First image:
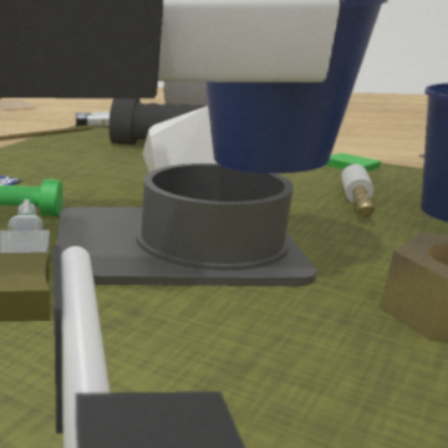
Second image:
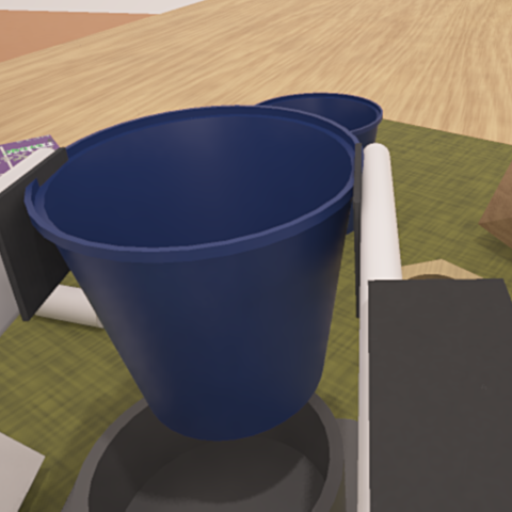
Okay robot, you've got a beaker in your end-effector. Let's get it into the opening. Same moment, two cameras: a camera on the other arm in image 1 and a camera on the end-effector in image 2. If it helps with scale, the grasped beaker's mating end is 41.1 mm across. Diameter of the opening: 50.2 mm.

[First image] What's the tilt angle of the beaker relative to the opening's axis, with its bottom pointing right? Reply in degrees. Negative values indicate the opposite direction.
2
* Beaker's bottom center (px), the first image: [269, 158]
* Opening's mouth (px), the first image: [216, 181]
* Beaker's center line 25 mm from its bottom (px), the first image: [277, 89]
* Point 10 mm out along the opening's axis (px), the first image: [219, 155]
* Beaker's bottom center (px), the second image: [237, 366]
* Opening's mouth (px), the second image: [213, 461]
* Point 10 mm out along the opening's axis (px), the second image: [207, 427]
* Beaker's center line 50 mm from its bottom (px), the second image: [207, 178]
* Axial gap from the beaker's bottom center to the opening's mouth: 9.7 mm
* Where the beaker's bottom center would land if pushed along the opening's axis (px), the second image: [241, 396]
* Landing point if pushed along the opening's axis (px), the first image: [266, 183]

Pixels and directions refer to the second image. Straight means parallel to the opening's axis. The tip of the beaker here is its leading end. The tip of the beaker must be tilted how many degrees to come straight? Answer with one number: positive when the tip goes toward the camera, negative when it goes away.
+2°

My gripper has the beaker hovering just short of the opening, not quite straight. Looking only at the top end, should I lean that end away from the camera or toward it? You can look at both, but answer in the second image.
Away from the camera.
